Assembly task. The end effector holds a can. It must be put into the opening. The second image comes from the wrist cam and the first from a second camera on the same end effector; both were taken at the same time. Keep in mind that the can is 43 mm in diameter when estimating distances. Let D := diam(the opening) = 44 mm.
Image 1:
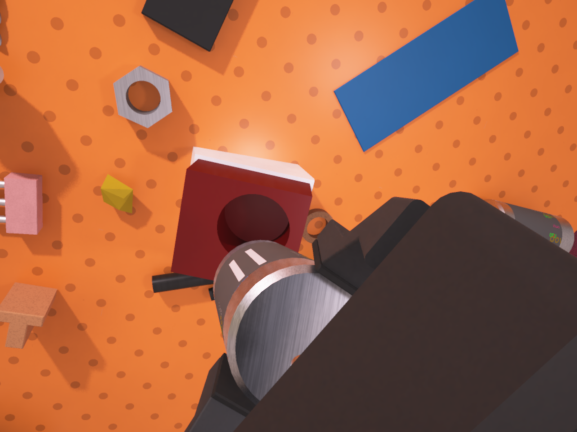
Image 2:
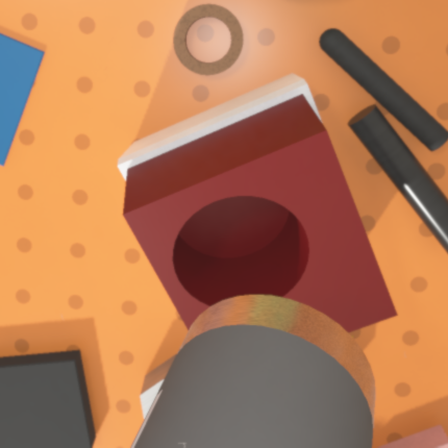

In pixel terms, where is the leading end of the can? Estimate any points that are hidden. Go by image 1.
[259, 285]
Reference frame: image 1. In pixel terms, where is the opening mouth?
[253, 229]
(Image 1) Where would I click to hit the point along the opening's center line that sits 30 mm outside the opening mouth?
[248, 248]
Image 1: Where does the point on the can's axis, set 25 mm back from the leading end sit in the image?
[269, 297]
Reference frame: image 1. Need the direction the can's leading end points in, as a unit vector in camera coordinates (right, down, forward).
[-0.22, -0.03, 0.97]
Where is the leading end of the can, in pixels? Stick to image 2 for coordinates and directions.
[276, 370]
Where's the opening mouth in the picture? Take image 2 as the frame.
[240, 256]
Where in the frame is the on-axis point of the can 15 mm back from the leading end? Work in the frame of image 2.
[262, 419]
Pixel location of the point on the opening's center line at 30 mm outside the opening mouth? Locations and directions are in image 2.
[254, 316]
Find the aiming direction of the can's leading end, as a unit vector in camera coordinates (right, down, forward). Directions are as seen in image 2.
[0.35, -0.39, 0.85]
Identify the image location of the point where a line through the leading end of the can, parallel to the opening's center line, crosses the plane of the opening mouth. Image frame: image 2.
[242, 229]
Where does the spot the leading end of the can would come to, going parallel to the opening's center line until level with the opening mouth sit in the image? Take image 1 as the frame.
[266, 238]
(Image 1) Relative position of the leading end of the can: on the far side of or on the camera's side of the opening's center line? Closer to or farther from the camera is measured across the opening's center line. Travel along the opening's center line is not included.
Far side
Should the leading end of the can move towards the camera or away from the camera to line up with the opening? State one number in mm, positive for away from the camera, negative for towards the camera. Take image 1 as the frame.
-4.3
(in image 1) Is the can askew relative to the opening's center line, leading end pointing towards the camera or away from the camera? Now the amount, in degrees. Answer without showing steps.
18.4° away
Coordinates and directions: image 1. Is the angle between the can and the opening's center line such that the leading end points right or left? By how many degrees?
9.5° left
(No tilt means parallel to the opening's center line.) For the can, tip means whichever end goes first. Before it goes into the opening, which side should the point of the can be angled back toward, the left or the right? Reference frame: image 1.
It should be angled back toward the right.
